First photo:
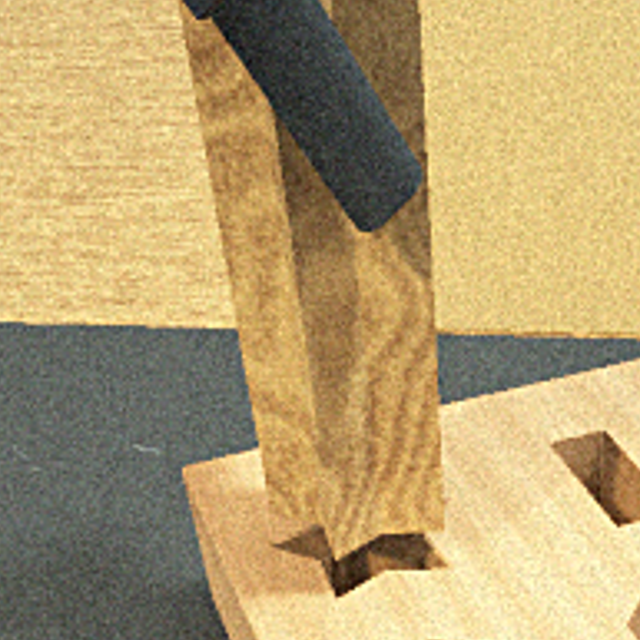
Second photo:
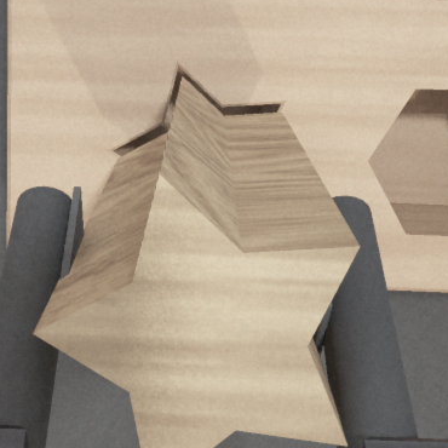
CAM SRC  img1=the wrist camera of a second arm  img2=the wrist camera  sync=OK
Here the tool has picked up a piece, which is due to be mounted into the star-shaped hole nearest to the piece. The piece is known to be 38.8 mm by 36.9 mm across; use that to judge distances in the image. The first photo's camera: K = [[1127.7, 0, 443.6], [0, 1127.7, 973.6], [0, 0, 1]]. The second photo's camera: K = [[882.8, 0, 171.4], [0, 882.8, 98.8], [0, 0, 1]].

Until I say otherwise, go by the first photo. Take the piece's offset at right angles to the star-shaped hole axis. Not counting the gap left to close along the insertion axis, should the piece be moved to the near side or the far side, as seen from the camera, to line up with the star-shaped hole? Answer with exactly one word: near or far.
far
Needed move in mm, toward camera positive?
-0.7 mm
